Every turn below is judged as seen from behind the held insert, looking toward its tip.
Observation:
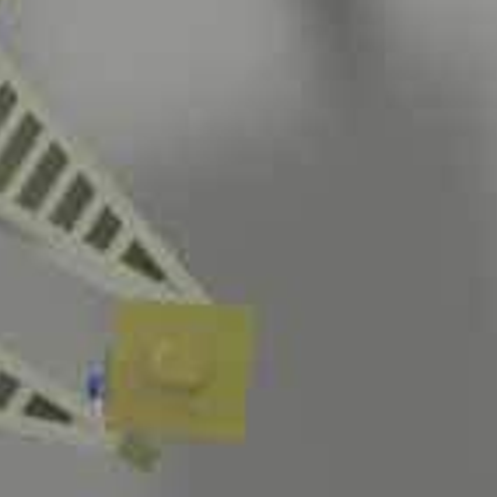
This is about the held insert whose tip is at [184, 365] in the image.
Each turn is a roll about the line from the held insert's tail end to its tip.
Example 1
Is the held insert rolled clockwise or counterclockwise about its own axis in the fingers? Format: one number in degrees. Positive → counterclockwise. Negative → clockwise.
-29
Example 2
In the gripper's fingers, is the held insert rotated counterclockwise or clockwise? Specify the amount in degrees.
clockwise, 29°
